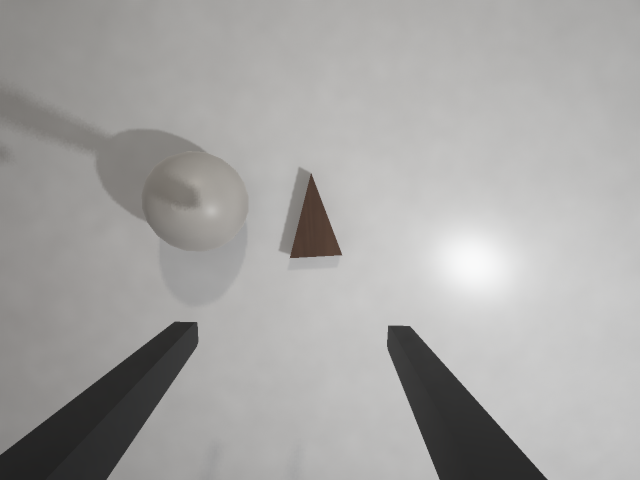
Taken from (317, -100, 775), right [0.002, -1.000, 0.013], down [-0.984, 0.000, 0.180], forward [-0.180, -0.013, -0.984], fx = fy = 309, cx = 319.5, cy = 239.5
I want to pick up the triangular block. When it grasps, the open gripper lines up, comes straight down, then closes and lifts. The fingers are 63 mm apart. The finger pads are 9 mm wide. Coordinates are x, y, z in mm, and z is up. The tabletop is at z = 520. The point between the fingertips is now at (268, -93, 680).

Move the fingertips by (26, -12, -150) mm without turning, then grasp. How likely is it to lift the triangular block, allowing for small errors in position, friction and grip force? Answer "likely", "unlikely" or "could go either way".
could go either way

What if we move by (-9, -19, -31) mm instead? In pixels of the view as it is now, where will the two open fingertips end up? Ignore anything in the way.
(271, 316) and (414, 318)

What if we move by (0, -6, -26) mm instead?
(235, 301) and (386, 304)

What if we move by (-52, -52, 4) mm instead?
(354, 474) and (531, 475)

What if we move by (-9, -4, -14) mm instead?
(222, 338) and (387, 340)
